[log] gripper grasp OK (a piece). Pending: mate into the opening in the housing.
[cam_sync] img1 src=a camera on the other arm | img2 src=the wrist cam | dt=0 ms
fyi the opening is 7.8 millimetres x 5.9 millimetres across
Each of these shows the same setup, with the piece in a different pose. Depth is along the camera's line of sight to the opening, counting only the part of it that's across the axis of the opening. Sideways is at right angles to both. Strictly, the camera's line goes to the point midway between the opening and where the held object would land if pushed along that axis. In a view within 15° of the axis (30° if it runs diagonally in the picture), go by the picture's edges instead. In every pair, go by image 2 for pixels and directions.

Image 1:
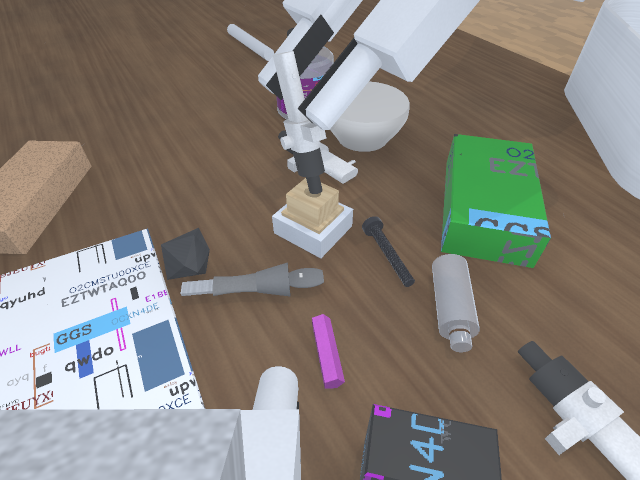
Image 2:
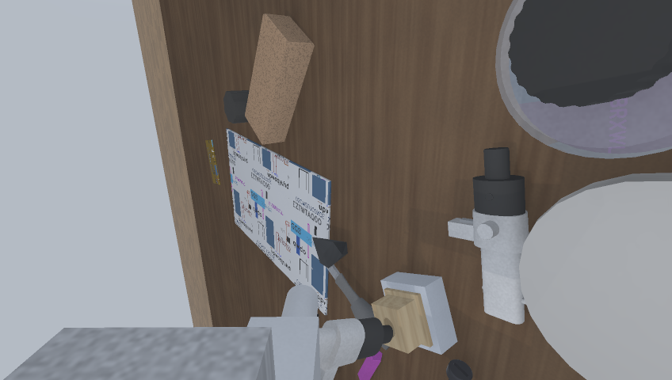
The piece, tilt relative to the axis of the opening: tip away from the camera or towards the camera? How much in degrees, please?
away, 17°

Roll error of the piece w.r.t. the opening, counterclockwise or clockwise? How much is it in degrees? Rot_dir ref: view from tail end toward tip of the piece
clockwise, 27°

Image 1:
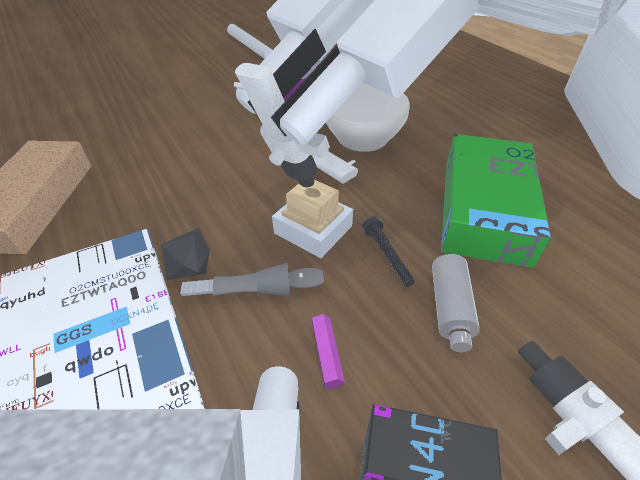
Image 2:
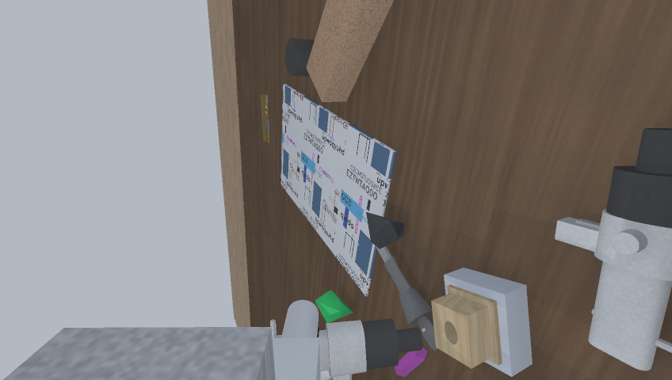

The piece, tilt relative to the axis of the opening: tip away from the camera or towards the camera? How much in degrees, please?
towards, 14°

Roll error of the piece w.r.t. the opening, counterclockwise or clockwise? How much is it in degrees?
counterclockwise, 3°

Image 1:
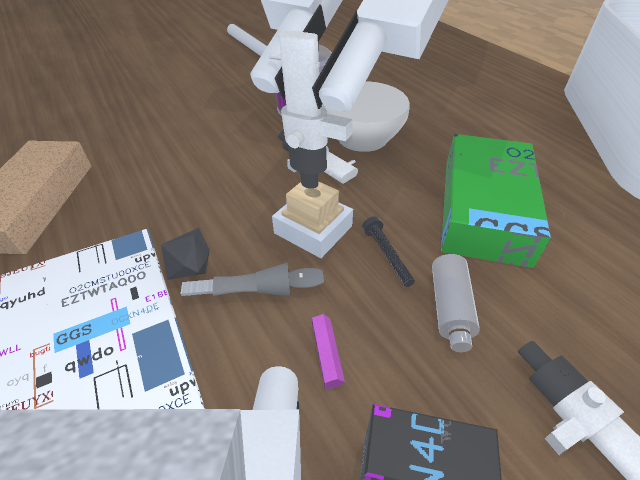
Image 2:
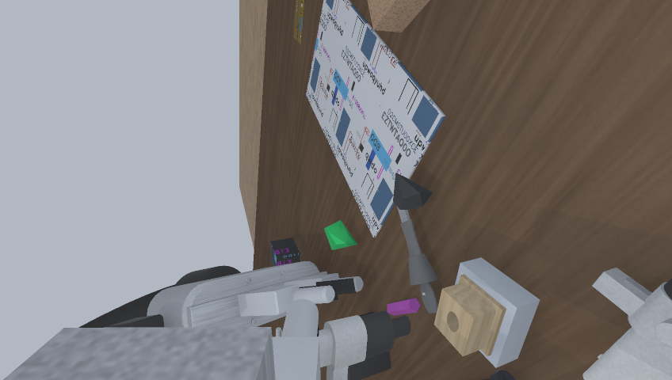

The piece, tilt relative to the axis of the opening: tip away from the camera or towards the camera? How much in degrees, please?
away, 2°

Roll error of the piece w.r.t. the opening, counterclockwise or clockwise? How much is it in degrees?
counterclockwise, 8°

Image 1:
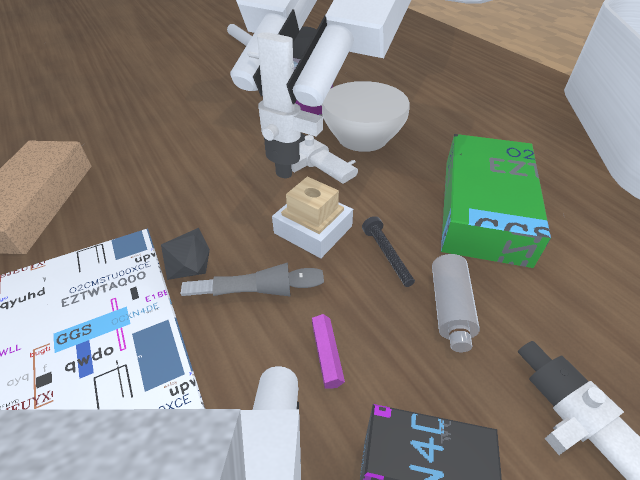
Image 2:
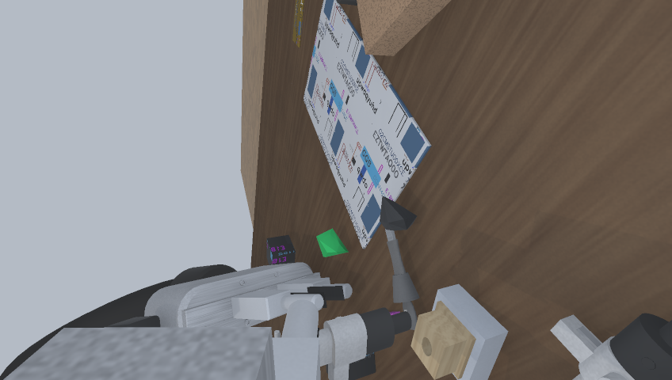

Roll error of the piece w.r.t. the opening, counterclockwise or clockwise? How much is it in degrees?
counterclockwise, 8°

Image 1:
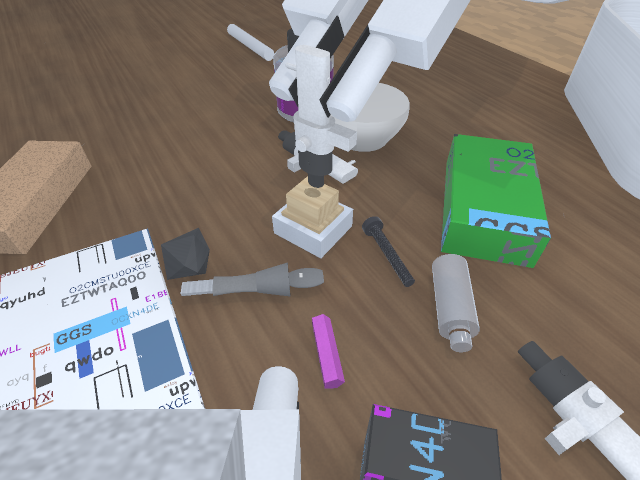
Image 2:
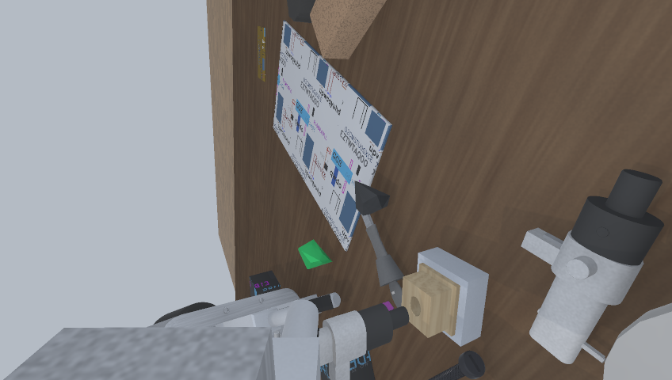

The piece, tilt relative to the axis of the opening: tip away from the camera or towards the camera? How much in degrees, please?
towards, 2°

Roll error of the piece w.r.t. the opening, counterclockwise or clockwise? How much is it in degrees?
0°

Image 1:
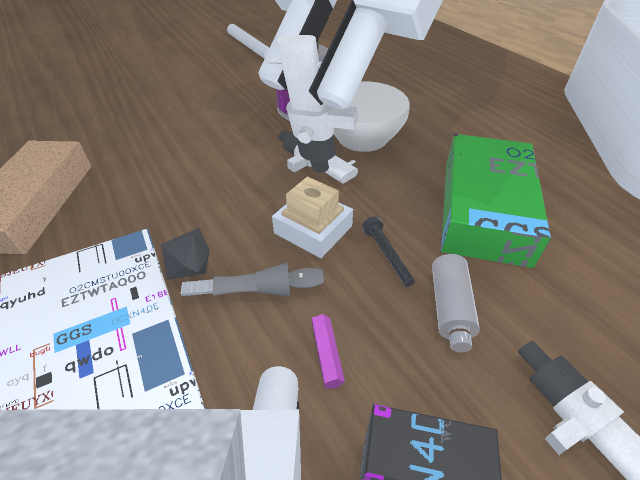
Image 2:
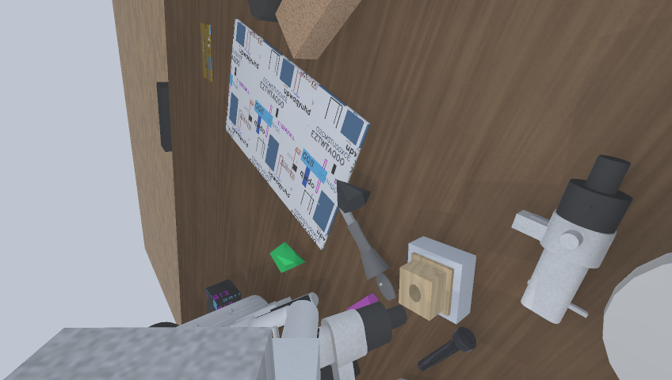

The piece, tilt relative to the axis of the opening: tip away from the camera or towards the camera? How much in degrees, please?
towards, 7°

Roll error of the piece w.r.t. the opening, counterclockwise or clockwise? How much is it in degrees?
counterclockwise, 17°
